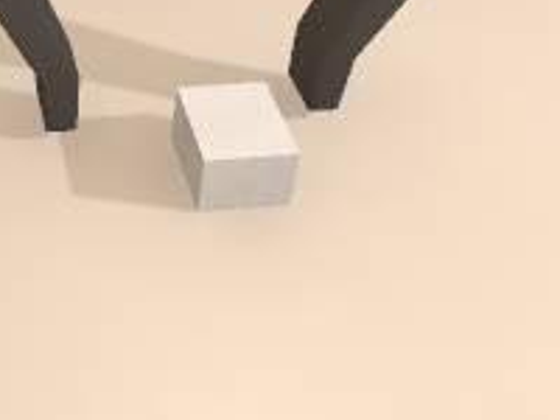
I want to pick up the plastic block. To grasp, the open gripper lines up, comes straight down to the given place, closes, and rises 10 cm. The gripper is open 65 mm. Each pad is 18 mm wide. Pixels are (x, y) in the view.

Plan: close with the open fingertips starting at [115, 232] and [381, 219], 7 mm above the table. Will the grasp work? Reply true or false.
false
